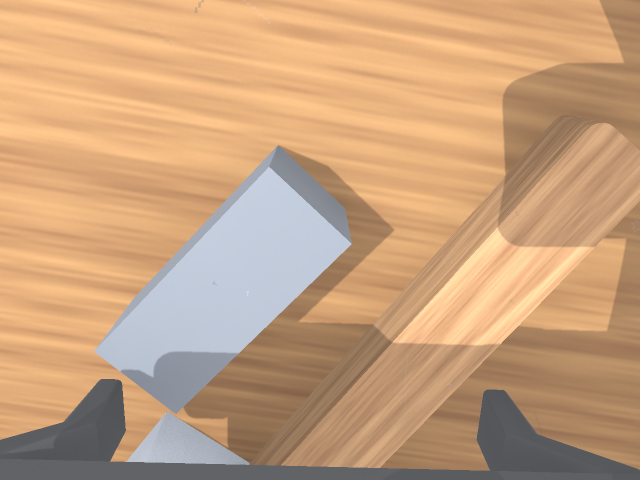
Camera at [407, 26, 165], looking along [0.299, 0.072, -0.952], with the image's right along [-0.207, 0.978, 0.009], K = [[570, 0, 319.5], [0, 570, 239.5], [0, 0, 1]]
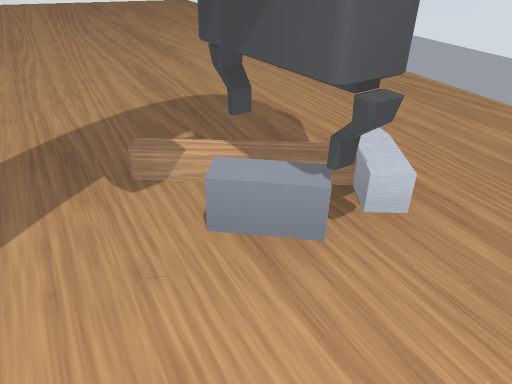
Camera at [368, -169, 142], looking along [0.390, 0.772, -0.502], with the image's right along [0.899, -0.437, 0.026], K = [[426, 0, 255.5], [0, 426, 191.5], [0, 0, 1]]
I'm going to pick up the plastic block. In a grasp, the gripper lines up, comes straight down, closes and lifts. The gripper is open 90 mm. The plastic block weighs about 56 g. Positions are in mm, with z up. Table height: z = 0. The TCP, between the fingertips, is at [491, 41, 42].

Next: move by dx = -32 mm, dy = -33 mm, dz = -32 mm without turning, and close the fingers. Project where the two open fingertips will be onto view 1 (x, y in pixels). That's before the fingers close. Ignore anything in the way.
[55, 225] and [372, 235]

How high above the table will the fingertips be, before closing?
10 mm

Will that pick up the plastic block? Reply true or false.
true

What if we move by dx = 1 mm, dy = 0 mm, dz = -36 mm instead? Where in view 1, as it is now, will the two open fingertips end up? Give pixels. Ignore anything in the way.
[160, 342] and [447, 350]

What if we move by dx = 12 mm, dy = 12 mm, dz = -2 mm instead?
[167, 447] and [506, 455]
